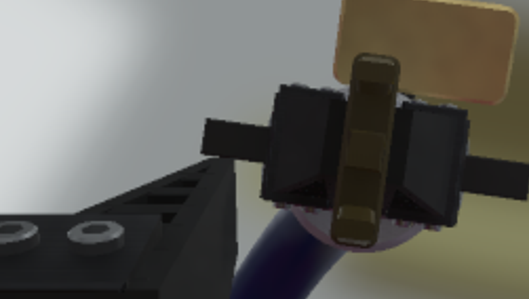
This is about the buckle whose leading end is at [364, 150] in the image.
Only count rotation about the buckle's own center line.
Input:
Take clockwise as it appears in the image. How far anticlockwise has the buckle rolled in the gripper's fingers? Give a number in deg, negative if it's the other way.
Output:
0

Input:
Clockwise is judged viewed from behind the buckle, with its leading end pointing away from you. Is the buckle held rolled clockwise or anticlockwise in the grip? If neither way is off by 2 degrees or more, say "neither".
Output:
neither
